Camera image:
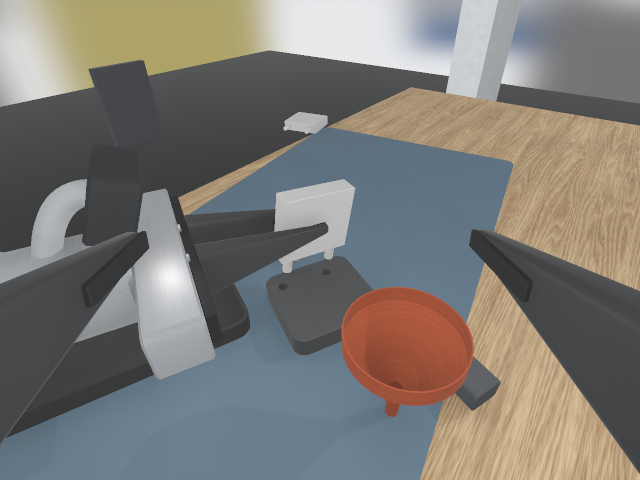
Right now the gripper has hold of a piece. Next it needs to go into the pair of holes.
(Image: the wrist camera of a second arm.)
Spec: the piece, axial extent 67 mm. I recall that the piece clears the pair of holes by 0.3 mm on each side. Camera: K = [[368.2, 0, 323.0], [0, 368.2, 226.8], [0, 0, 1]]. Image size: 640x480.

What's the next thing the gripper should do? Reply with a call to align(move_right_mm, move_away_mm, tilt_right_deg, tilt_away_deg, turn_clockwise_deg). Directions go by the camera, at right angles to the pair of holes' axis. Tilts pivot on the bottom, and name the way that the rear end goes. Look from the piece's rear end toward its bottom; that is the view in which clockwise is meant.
align(-3.2, -4.2, -7, 1, 6)
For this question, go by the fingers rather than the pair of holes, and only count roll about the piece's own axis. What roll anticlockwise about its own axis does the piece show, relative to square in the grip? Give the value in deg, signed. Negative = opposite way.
6
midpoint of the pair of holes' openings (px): (304, 279)
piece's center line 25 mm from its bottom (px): (311, 238)
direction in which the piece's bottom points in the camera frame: [-0.12, 0.81, 0.57]
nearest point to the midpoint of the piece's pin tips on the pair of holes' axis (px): (304, 267)
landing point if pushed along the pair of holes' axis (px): (308, 275)
